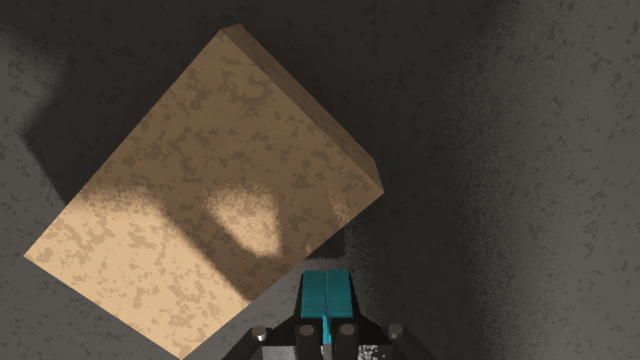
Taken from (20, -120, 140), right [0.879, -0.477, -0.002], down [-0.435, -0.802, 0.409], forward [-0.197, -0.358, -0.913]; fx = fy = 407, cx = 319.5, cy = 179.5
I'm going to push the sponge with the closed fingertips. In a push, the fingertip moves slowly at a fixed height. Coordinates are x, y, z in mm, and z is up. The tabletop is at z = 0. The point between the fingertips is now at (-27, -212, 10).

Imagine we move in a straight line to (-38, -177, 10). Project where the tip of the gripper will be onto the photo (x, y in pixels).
(255, 228)

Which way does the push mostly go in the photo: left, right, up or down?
left

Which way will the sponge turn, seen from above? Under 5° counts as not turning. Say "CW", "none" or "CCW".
none

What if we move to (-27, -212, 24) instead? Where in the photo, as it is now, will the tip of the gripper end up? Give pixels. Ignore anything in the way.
(327, 307)

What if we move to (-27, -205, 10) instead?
(317, 270)

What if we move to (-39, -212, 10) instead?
(300, 294)

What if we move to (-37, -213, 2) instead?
(307, 281)
